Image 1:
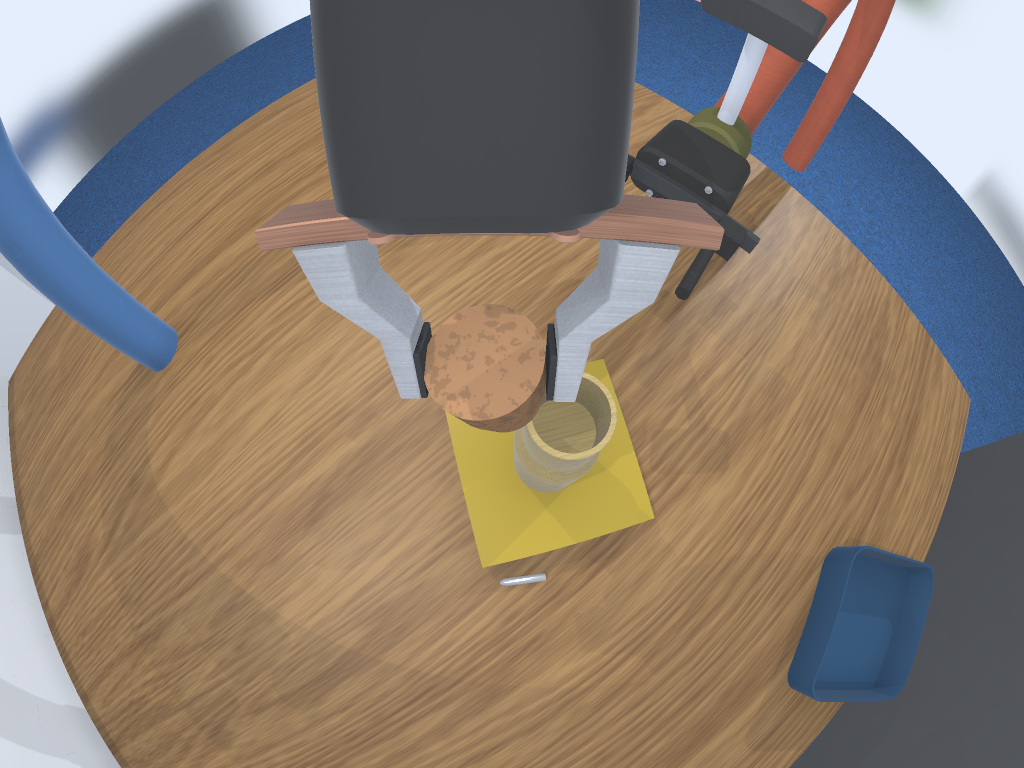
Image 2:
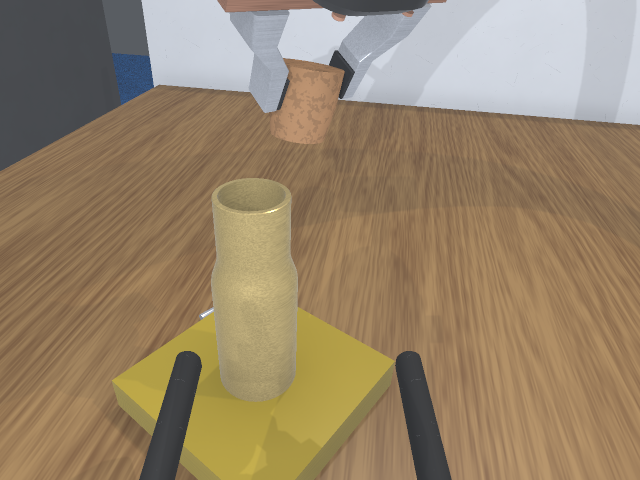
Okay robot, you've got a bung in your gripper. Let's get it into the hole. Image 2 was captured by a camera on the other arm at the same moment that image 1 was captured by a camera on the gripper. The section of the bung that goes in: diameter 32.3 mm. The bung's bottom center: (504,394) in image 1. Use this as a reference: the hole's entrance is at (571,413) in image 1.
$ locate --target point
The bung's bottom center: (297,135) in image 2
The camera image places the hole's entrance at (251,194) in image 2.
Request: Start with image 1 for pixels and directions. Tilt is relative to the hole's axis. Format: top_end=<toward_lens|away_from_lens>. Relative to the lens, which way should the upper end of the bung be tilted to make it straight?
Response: top_end=away_from_lens
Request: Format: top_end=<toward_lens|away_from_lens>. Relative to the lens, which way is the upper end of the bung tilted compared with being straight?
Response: top_end=toward_lens
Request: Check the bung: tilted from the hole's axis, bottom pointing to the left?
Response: No
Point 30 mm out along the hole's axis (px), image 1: (583,389)
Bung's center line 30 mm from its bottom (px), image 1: (484,363)
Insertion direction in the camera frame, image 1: [0.01, 0.33, 0.94]
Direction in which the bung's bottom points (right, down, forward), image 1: [0.17, 0.32, 0.93]
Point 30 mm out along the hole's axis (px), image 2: (249,135)
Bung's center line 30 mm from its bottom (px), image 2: (306,71)
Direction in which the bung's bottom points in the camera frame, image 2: [-0.16, 0.89, 0.44]
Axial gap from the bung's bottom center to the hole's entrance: 24.6 mm
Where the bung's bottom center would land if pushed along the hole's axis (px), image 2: (296,181)
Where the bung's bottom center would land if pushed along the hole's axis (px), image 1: (505,413)
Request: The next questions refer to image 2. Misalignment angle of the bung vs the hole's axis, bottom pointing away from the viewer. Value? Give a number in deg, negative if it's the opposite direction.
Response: -5.4
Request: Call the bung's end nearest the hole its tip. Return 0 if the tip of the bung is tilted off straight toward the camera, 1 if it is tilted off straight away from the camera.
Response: 0
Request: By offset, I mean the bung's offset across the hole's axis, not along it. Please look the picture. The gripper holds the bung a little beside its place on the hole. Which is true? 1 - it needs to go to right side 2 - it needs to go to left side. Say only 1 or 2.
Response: 2
